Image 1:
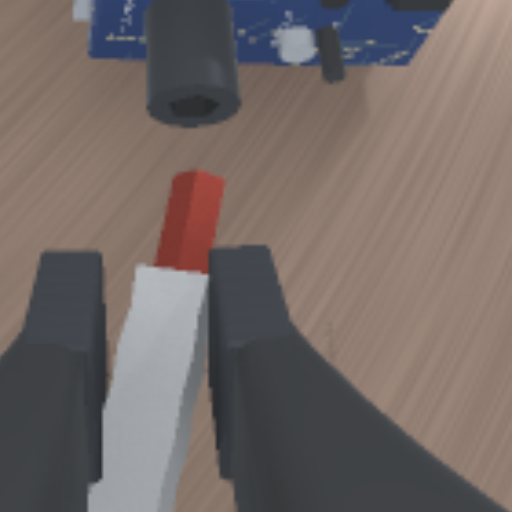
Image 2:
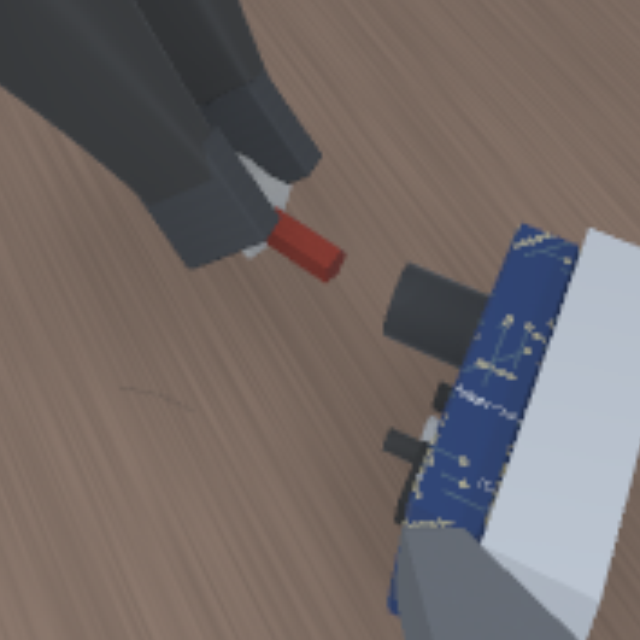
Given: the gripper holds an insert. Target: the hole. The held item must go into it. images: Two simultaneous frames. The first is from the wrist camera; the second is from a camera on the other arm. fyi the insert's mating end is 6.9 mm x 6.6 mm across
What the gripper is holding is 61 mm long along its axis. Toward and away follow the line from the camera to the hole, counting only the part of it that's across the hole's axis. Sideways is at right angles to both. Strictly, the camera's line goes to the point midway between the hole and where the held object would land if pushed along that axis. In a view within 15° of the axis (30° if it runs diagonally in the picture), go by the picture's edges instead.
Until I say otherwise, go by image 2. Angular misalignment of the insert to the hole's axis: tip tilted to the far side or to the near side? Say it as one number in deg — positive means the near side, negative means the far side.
+9

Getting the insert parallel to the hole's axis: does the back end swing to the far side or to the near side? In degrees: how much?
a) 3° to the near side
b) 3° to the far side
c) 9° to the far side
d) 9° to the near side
d

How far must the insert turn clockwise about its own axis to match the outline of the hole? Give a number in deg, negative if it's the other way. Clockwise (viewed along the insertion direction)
+17

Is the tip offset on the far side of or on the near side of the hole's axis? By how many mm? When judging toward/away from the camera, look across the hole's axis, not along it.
1.3 mm to the near side

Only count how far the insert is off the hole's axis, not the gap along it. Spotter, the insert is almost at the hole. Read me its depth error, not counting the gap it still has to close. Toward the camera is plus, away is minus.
+1.3 mm

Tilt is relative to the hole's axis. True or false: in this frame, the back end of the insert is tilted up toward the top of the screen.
True
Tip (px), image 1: [200, 179]
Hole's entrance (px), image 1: [194, 107]
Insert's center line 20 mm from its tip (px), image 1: [171, 320]
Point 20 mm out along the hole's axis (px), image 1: [201, 238]
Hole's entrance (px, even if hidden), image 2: [396, 298]
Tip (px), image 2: [336, 266]
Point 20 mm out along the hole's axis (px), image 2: [295, 254]
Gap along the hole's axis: 12.0 mm
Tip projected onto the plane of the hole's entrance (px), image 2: [397, 292]
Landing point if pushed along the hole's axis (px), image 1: [196, 101]
